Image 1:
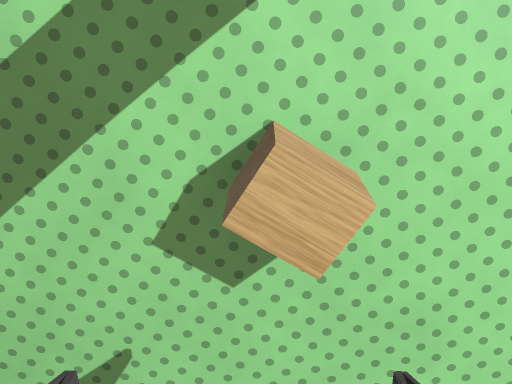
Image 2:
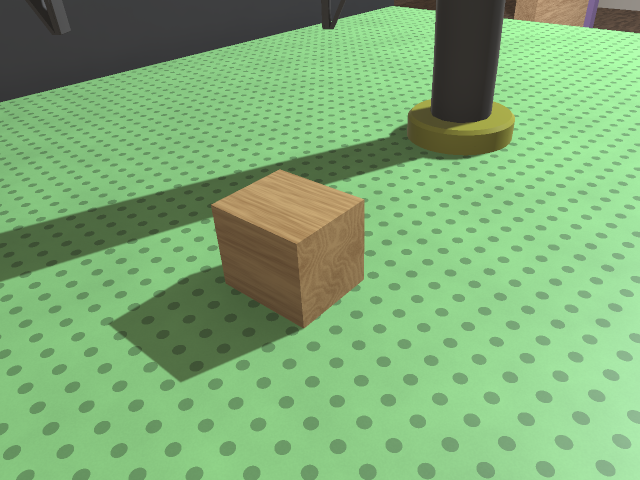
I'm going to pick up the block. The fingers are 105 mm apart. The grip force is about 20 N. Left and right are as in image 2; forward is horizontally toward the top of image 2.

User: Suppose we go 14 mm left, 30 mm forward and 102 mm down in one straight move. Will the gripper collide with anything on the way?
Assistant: Yes.
